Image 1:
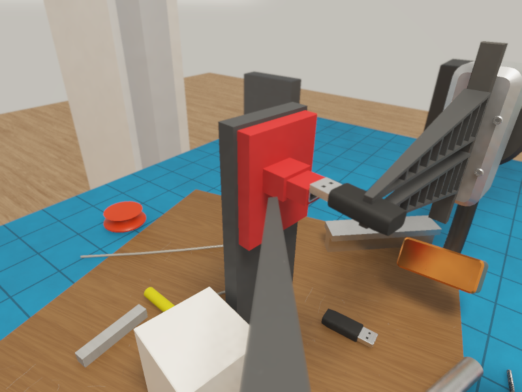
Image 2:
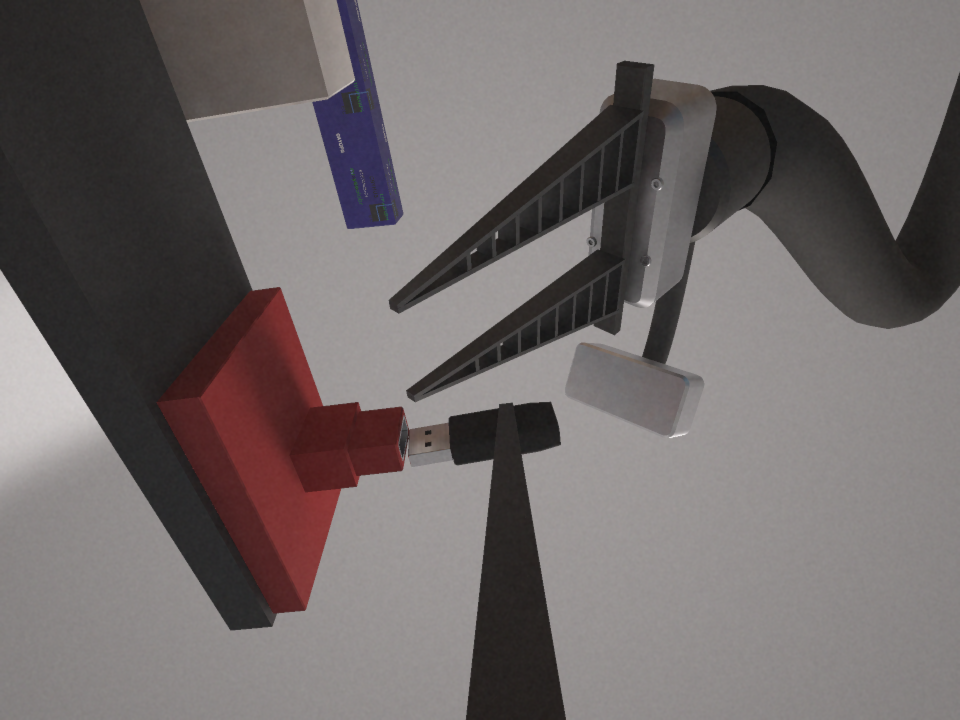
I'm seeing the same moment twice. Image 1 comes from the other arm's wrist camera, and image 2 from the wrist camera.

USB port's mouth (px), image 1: [317, 192]
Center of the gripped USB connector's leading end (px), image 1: [317, 184]
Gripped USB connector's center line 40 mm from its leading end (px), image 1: [392, 221]
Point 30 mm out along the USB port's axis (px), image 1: [372, 216]
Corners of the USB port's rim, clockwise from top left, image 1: [310, 192], [325, 184], [324, 192], [309, 201]
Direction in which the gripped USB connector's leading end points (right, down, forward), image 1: [-0.65, -0.39, 0.65]
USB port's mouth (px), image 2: [403, 437]
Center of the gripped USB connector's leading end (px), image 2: [410, 447]
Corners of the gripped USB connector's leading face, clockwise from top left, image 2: [408, 428], [412, 440], [411, 467], [407, 455]
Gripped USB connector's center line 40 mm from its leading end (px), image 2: [548, 424]
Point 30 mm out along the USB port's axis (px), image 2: [510, 425]
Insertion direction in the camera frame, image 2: [-0.99, 0.12, 0.07]
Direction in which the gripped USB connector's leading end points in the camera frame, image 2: [-0.99, 0.17, 0.00]
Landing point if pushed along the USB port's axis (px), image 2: [407, 448]
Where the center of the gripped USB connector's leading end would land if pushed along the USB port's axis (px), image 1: [316, 184]
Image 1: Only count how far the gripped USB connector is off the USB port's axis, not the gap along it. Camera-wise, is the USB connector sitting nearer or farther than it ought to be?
nearer
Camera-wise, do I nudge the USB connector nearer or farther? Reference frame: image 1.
farther
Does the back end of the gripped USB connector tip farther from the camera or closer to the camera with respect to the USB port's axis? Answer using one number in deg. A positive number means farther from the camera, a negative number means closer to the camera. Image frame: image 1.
-4
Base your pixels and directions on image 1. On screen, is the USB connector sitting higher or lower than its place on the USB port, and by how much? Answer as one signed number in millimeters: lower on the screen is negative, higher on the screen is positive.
+3.5 mm
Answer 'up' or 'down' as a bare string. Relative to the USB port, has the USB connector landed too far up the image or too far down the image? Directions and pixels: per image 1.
up
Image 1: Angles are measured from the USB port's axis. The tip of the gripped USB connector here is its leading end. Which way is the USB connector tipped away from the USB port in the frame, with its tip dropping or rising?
rising
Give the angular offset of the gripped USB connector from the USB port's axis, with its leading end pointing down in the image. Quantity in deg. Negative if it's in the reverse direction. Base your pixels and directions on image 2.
3
